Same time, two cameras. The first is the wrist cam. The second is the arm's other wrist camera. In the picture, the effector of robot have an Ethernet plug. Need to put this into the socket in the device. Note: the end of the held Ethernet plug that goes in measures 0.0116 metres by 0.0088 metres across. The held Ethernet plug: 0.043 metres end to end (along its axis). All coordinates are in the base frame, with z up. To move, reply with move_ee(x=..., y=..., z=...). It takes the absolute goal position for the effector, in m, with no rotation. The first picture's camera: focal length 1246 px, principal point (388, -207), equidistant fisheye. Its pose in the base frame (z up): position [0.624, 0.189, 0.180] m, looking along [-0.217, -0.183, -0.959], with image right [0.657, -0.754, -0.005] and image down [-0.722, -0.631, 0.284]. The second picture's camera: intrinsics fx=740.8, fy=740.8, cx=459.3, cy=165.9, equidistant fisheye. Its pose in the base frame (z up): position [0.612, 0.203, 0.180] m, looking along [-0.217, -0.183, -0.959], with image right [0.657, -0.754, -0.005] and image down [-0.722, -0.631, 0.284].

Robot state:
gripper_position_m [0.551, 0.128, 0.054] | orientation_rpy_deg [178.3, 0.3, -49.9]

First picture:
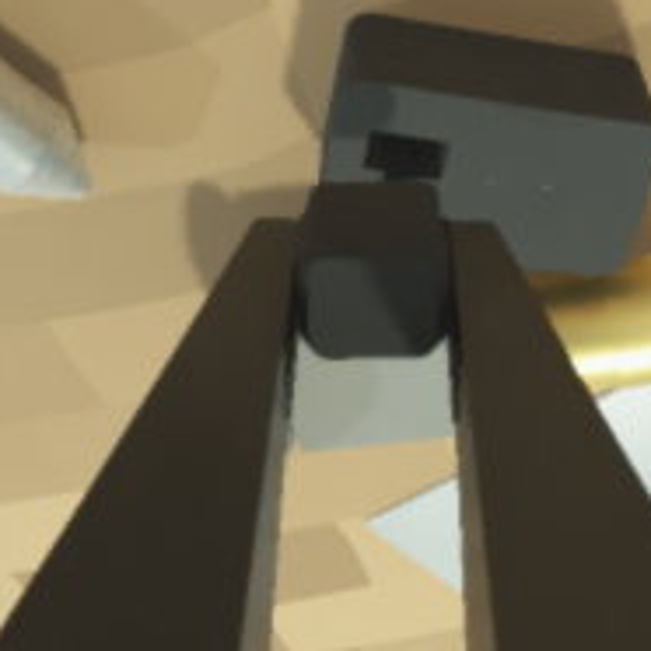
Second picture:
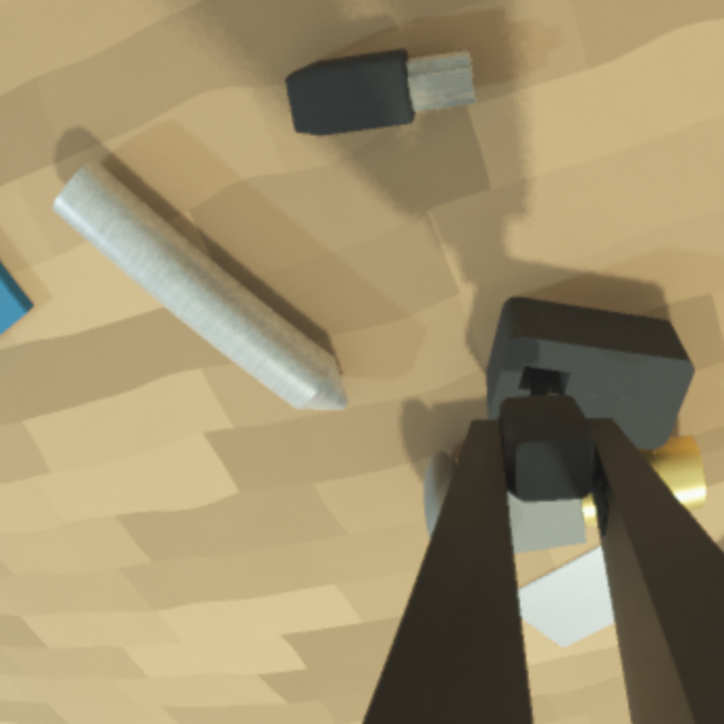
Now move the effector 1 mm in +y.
move_ee(x=0.551, y=0.129, z=0.054)
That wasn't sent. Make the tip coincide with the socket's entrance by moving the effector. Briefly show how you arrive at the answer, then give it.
Now at [0.551, 0.128, 0.054]
Move by [0.003, -0.004, -0.013]
x: 0.551 + 0.003 = 0.554
y: 0.128 - 0.004 = 0.124
z: 0.054 - 0.013 = 0.041
=> move_ee(x=0.554, y=0.124, z=0.041)
